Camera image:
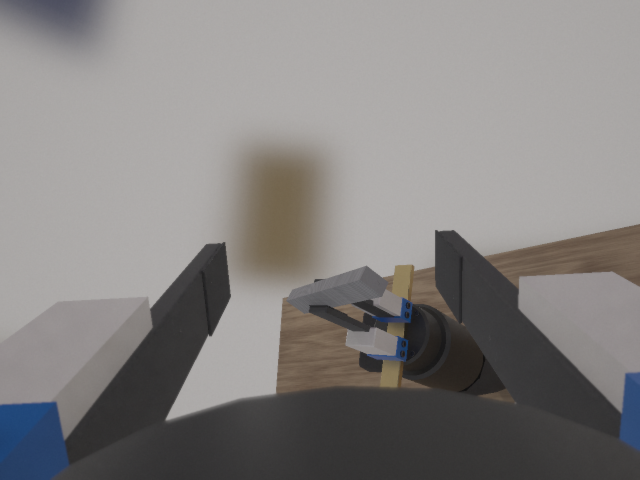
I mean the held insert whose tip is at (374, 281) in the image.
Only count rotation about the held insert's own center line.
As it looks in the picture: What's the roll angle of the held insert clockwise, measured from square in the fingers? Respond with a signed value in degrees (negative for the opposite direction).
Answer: 19
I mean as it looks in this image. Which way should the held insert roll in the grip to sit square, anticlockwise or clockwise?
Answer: anticlockwise
